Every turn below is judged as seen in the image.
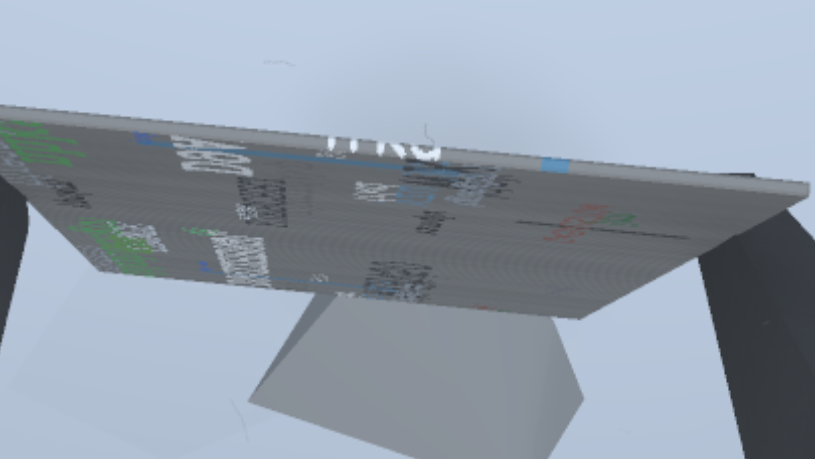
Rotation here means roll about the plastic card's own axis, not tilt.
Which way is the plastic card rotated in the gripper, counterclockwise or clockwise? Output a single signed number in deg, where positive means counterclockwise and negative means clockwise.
-5
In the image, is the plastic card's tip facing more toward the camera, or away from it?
away
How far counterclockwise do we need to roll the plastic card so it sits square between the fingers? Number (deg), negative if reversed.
5
